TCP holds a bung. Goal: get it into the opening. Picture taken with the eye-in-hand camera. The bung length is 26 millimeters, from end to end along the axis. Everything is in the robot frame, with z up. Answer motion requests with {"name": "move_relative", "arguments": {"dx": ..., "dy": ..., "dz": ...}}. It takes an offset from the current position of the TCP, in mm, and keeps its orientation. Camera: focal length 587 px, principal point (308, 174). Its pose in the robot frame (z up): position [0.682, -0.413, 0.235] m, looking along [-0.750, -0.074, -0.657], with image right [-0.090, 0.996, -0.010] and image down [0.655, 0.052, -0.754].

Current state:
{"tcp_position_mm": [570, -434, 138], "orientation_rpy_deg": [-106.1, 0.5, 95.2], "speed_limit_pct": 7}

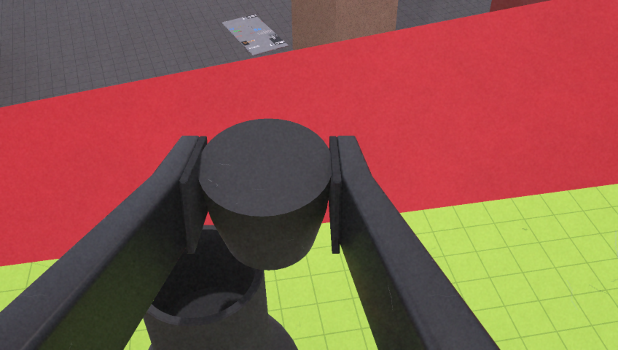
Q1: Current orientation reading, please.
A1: [-106.1, 0.5, 95.2]
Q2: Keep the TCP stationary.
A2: {"name": "move_relative", "arguments": {"dx": 0, "dy": 0, "dz": 0}}
